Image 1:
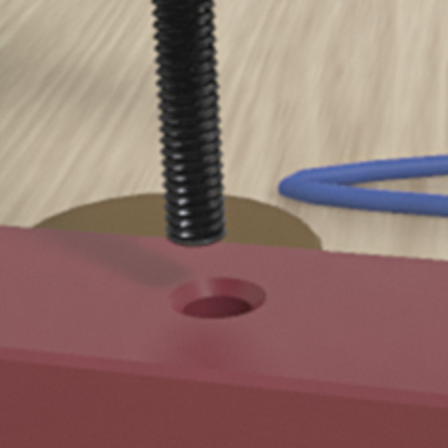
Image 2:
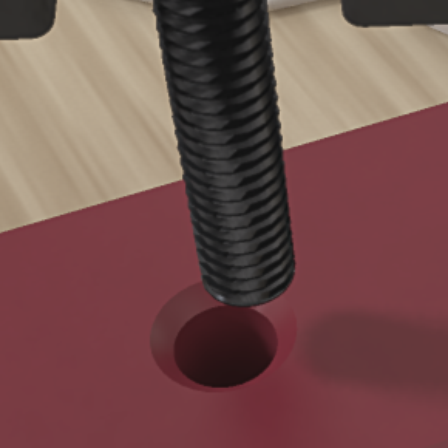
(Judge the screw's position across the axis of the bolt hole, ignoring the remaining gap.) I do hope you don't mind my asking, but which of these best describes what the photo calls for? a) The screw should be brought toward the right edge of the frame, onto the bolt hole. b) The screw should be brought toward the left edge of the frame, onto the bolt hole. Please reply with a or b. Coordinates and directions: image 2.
b

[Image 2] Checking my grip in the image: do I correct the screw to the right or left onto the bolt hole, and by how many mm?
Left, 2.8 mm

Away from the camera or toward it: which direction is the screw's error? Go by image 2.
Toward the camera.

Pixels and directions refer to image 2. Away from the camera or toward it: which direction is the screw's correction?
Away from the camera.
